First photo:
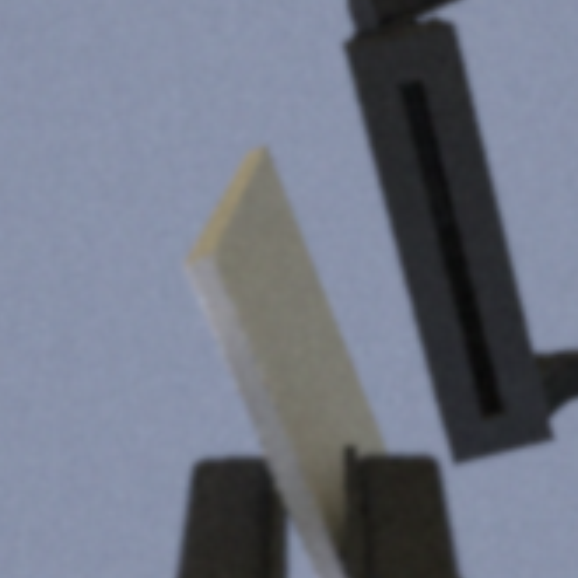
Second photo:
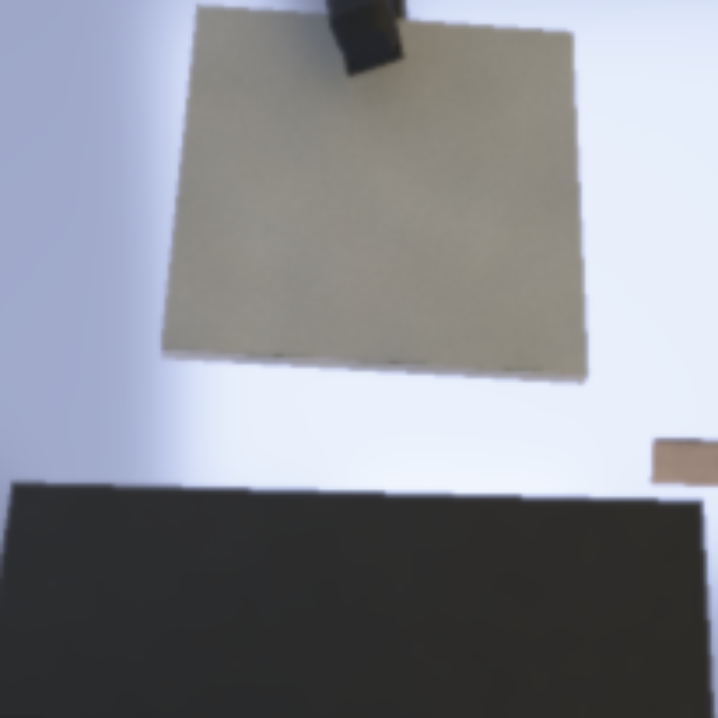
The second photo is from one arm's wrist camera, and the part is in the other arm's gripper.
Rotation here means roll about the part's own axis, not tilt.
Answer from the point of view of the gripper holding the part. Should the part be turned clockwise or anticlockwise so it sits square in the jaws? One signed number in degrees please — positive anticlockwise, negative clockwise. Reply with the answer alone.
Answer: -20
